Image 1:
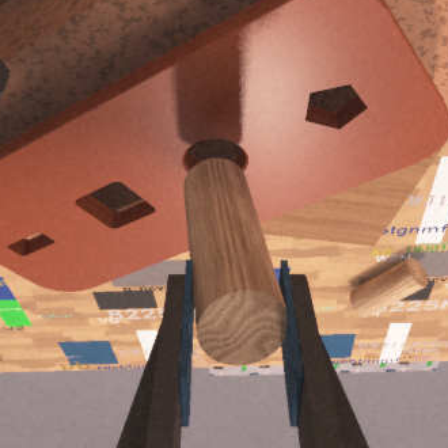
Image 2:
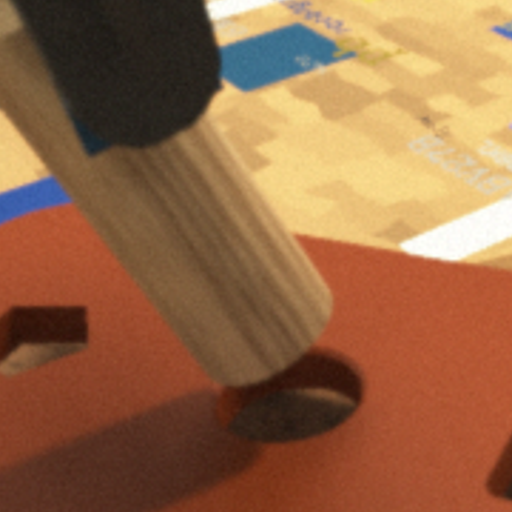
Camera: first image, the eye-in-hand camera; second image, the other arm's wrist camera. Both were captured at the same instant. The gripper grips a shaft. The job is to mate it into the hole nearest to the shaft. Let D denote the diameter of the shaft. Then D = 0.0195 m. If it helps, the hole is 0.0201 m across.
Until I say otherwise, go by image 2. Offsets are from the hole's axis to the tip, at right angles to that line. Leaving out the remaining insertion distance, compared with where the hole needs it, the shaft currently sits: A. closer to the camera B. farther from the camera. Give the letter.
A
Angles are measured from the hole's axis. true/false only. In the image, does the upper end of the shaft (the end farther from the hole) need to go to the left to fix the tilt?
false
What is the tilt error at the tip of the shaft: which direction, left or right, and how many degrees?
Right, 22°
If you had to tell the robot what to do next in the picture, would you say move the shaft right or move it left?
I'd say move it right.
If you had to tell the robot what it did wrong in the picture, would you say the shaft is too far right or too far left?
I'd say it's too far left.
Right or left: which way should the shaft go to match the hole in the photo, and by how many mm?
Right, 1.7 mm
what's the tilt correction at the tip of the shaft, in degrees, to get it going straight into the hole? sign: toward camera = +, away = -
+2°
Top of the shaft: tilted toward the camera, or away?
Toward
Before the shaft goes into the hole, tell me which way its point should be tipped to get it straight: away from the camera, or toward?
Toward
